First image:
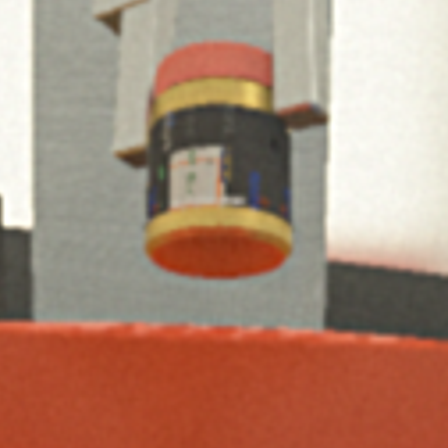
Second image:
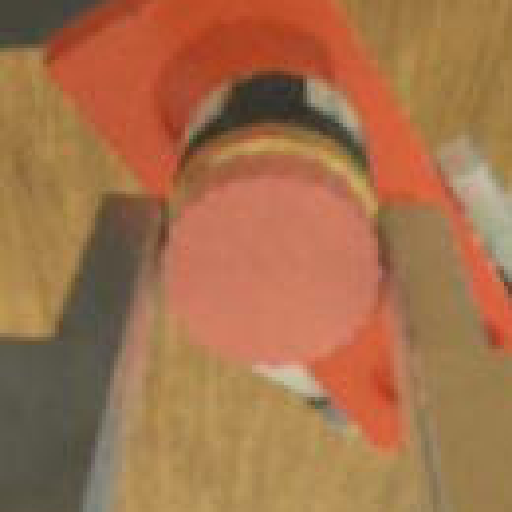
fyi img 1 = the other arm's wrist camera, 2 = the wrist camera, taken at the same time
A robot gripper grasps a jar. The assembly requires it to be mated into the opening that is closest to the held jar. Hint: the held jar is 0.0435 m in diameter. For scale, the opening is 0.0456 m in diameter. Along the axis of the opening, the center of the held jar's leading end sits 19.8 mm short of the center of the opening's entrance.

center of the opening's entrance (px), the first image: (205, 326)
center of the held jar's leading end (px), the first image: (218, 258)
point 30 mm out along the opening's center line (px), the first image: (209, 224)
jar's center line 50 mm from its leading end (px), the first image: (220, 106)
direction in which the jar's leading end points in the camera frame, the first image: [0.00, 0.98, -0.22]
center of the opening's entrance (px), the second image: (248, 101)
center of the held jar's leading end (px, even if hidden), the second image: (274, 148)
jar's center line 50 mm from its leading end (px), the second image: (271, 248)
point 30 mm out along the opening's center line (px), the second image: (263, 172)
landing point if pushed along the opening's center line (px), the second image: (264, 103)
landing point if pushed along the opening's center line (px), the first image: (215, 326)
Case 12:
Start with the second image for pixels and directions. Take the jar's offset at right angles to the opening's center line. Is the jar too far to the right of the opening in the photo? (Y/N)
Y
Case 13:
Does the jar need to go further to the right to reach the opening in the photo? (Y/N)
N
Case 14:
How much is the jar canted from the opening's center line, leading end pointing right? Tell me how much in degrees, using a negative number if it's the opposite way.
6
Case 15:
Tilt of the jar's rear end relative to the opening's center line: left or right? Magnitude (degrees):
left, 6°
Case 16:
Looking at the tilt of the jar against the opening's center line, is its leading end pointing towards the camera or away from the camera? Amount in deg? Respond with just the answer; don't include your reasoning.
away, 14°
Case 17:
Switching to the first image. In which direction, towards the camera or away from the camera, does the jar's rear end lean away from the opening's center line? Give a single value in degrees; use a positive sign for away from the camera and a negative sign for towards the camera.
15
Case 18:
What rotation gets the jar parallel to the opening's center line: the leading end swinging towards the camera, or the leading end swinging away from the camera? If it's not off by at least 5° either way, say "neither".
away
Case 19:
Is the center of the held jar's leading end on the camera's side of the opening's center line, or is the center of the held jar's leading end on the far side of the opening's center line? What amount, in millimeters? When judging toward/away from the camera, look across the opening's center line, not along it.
camera's side, 2.7 mm
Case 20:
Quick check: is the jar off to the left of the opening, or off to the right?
It's off to the right.
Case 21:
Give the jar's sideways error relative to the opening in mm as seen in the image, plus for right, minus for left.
+3.0 mm
